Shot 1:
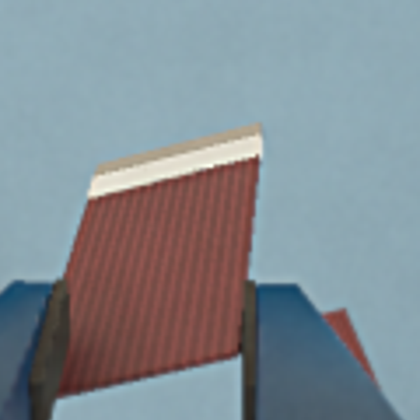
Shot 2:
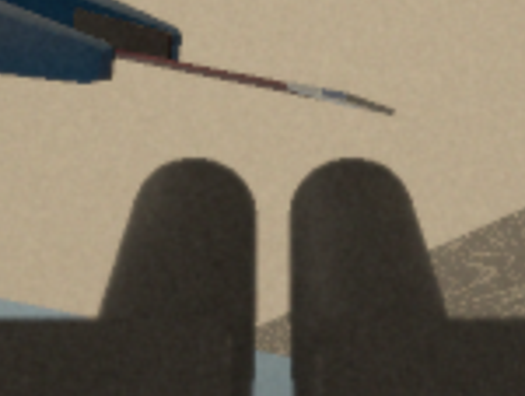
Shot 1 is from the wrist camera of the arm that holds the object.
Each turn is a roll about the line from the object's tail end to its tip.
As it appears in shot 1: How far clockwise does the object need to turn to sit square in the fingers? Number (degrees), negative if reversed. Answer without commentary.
17
